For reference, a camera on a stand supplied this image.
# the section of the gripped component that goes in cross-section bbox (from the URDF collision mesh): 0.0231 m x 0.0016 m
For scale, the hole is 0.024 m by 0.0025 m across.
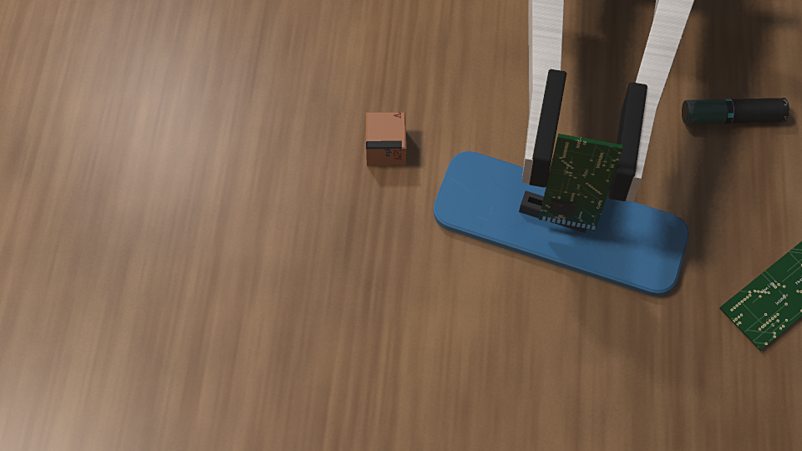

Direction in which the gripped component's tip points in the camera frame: [0.01, 0.43, 0.90]
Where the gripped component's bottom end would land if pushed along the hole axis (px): (566, 226)
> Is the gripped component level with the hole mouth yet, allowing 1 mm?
No
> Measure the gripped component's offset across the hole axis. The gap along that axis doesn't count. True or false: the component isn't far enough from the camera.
True
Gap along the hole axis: 3 mm
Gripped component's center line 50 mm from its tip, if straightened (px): (586, 164)
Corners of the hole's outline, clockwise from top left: (529, 196), (585, 214), (583, 219), (527, 201)
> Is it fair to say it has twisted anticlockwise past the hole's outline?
Yes
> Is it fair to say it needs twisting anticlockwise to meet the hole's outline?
No
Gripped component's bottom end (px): (567, 223)
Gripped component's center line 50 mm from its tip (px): (583, 164)
